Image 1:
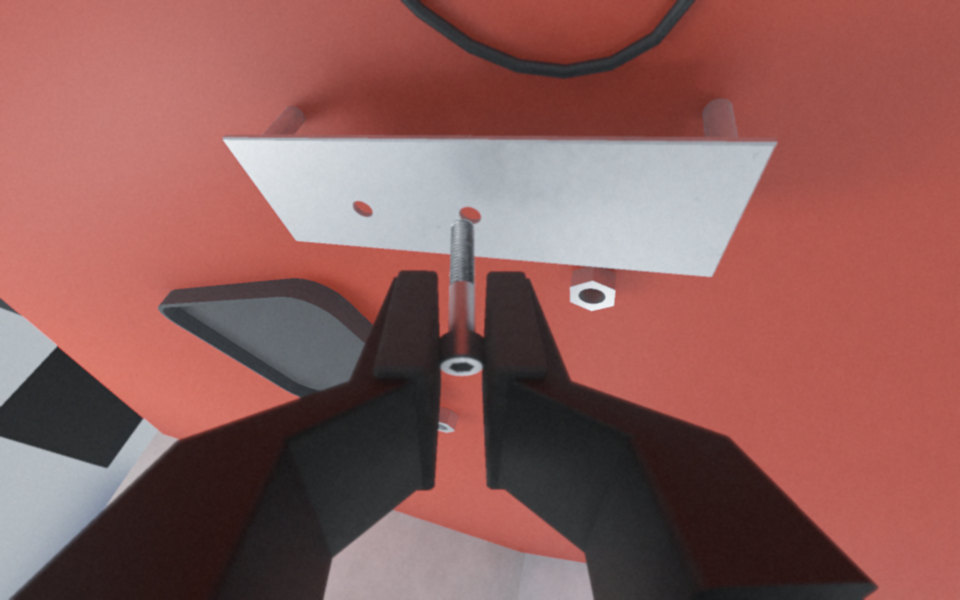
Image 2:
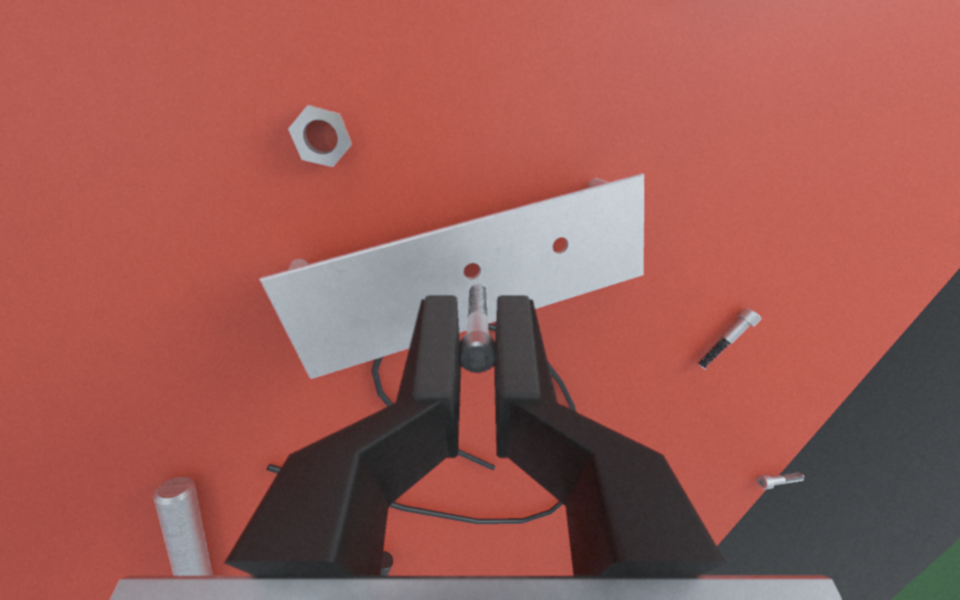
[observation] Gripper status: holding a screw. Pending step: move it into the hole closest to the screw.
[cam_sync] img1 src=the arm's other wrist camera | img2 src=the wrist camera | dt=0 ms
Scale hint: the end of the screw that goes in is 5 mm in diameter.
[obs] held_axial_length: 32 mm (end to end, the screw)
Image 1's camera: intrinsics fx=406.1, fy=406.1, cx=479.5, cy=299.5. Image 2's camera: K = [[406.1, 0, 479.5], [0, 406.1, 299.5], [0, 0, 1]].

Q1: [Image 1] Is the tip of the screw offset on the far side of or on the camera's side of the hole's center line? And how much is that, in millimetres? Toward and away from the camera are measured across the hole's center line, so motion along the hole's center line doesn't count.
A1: camera's side, 3 mm
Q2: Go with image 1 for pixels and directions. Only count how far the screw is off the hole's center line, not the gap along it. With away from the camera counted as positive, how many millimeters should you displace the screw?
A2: 3 mm
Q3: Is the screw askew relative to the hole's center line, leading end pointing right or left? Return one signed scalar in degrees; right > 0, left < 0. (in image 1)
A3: -14
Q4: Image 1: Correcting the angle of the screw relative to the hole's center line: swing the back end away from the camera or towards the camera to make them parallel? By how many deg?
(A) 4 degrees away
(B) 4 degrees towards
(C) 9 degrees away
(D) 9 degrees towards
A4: A
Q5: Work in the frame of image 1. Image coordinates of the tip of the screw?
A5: (462, 226)
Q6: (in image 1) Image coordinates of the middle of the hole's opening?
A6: (470, 215)
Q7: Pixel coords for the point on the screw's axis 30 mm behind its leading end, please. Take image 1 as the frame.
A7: (461, 357)
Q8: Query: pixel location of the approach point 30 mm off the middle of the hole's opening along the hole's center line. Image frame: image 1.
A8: (428, 328)
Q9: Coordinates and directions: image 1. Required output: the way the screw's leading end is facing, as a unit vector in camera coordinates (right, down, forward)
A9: [-0.02, -0.83, 0.56]
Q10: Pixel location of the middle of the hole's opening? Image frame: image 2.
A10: (472, 271)
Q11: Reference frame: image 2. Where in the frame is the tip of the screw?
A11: (477, 291)
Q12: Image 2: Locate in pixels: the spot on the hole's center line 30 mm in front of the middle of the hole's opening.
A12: (505, 321)
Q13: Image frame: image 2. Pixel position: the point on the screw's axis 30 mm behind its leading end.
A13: (477, 354)
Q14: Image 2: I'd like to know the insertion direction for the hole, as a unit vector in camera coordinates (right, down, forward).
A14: [-0.26, -0.43, 0.87]
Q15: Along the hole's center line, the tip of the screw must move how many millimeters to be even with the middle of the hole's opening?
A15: 7 mm
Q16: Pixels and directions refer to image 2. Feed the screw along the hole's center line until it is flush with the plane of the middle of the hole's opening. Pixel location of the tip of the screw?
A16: (471, 281)
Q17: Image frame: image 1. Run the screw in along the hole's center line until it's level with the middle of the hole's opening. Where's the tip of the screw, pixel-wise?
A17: (470, 205)
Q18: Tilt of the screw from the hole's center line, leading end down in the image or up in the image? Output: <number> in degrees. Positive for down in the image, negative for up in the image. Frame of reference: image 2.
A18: -1
